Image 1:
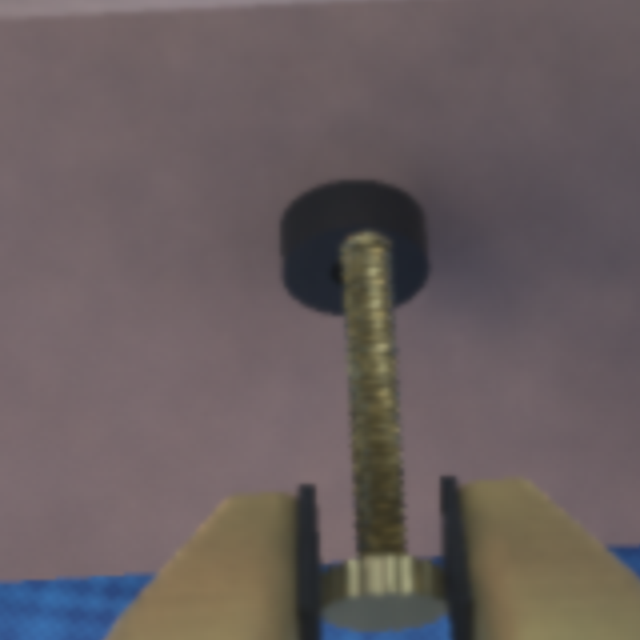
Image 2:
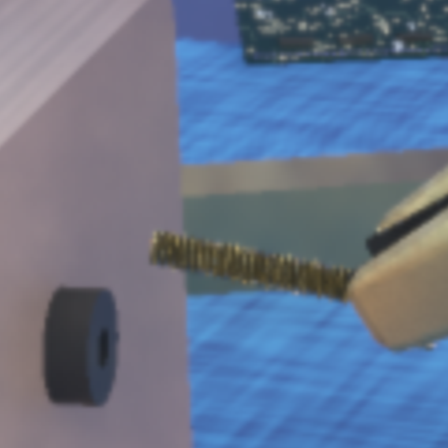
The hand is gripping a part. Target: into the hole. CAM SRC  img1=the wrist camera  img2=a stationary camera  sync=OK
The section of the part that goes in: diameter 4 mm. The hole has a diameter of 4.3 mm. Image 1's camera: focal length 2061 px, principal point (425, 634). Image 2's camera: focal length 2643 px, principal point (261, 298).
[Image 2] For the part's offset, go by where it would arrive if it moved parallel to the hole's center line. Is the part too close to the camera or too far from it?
Too close
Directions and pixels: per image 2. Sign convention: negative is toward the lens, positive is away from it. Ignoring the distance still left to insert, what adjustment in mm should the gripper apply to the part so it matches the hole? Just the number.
3
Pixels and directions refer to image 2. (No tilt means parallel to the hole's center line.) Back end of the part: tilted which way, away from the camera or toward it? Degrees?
Away from the camera, 3°
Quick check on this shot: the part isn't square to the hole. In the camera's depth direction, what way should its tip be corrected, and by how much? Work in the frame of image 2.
Away from the camera, 3°
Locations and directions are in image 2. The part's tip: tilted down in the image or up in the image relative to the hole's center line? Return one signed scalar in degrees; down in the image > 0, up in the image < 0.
-9
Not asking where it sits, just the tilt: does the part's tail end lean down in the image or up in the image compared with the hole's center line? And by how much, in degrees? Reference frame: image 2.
Down, 9°
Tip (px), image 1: (366, 245)
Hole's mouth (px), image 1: (355, 273)
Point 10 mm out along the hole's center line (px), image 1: (361, 371)
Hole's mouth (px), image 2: (103, 347)
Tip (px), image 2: (153, 246)
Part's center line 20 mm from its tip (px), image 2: (341, 284)
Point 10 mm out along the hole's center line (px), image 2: (196, 352)
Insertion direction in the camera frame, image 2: [-0.98, -0.04, 0.20]
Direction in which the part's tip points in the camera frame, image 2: [-0.97, -0.20, 0.15]
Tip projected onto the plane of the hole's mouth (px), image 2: (100, 244)
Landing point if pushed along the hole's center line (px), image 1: (362, 187)
